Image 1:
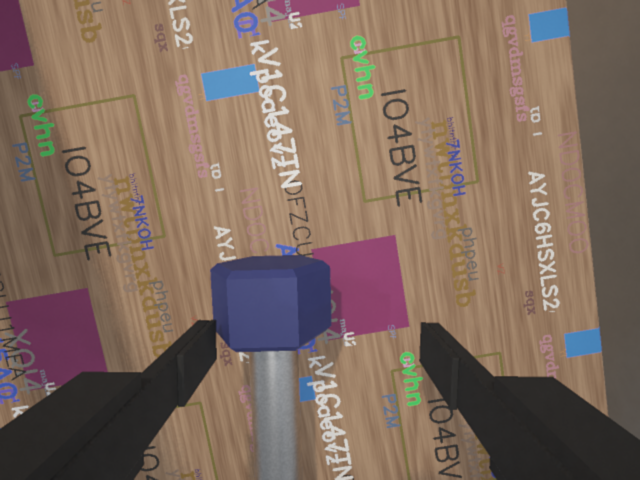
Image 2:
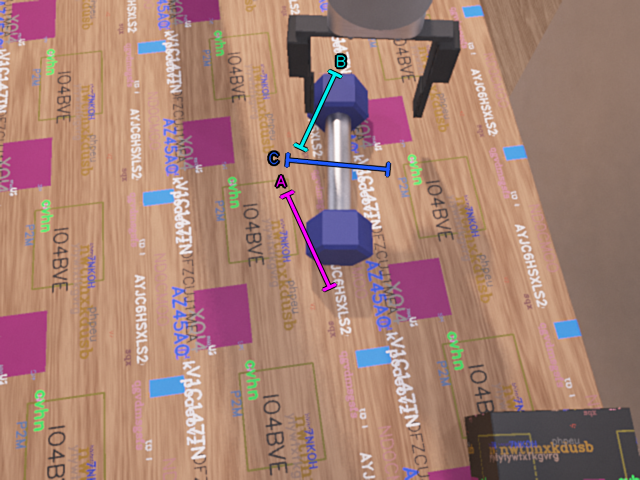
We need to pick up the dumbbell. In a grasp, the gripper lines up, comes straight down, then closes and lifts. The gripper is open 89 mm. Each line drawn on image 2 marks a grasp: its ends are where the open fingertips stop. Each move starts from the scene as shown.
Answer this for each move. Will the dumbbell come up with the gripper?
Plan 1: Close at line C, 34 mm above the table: No
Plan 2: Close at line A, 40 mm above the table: No
